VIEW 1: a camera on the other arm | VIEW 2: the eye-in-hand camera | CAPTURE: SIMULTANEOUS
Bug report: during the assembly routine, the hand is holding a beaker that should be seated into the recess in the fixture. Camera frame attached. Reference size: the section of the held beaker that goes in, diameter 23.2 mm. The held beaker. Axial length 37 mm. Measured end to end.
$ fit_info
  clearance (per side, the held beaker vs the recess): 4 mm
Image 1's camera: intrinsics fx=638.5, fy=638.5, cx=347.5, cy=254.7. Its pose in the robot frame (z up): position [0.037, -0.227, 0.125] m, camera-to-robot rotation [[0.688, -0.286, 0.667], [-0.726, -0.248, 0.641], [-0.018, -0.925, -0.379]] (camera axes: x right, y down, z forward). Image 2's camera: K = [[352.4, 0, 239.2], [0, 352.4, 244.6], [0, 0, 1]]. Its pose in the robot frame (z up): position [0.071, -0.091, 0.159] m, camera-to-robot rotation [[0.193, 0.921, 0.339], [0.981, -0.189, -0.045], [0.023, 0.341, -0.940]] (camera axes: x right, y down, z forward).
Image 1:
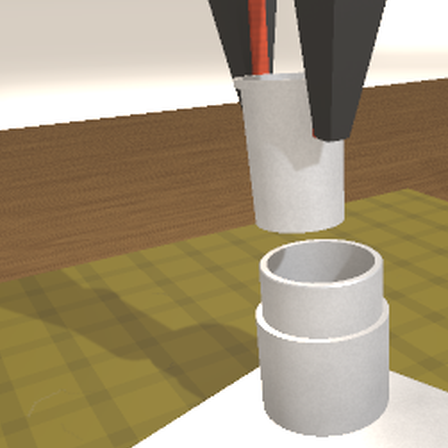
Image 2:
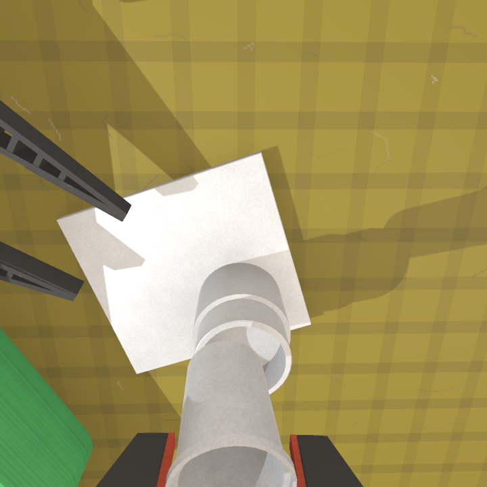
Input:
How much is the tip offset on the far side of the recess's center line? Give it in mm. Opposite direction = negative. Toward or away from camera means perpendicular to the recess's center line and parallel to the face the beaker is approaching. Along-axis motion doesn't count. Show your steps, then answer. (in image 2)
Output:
Image 2: tip at [225, 372], recess at [242, 363]
Image 1: tip at [300, 219], recess at [320, 260]
Let g be the gap along the axis, d the offset away from image 2's camera, and s the offset to the right in image 2
s ≈ -5.9 mm
In image 2 it looks 2.3 mm out along the axis: 0.62 g + 0.78 d + 0.03 s = 2.3
In image 1 it looks 10.9 mm out along the axis: 0.92 g + 0.21 d + 0.32 s = 10.9
Solving: g = 16.1 mm, d = -9.6 mm
Answer: -9.6
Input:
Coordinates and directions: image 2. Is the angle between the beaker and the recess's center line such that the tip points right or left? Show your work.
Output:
Tip at [225, 372]
30 mm back along its center line: [230, 462]
If it were straight, that would be at [223, 461]
The difference has a component of 7.2 px right
At about 4.38 px/mm, that's 7.2 / 4.38 = 1.6 mm
Its rear end leans asin(1.6 / 30) = 3° that way, so its tip points left
Answer: Left
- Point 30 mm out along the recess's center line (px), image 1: [317, 158]
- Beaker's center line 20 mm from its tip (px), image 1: [295, 144]
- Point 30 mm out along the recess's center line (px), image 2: [246, 433]
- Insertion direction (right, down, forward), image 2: [-0.02, -0.34, 0.94]
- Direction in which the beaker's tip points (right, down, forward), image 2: [-0.08, -0.35, 0.93]
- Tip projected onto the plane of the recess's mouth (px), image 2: [225, 340]
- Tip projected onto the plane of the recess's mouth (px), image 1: [303, 275]
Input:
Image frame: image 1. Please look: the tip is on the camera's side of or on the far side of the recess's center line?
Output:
Camera's side
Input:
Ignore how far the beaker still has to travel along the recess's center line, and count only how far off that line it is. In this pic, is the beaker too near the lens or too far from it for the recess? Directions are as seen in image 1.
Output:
Too near
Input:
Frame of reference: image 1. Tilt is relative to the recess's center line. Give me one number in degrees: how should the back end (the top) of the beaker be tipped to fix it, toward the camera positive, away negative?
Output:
+3°
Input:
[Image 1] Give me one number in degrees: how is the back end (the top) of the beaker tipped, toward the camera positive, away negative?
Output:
-3°
